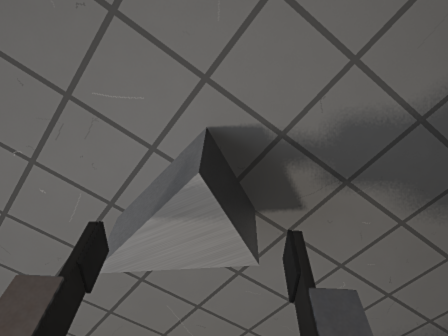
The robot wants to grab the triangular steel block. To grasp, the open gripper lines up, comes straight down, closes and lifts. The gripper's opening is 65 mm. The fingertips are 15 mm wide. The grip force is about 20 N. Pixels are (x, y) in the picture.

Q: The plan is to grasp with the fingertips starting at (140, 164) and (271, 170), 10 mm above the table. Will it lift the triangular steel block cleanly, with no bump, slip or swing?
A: No
